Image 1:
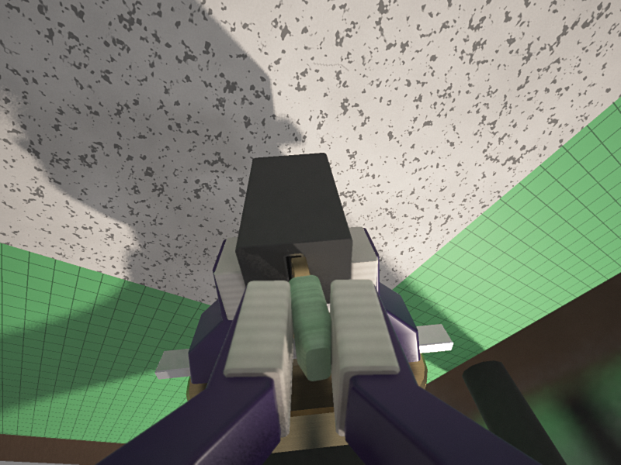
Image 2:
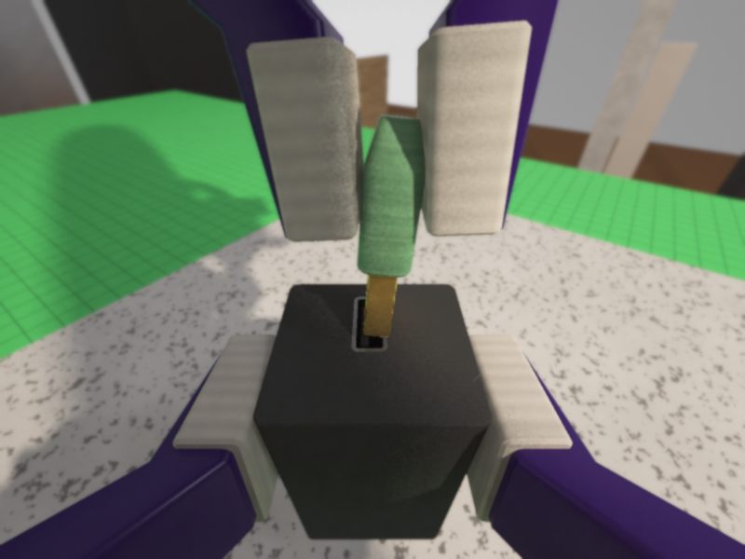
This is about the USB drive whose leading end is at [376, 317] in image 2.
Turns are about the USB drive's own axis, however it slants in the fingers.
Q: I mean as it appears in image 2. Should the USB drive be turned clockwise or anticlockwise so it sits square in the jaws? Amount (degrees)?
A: clockwise, 1.9 degrees
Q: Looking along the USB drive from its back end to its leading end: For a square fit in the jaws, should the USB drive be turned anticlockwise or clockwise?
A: clockwise
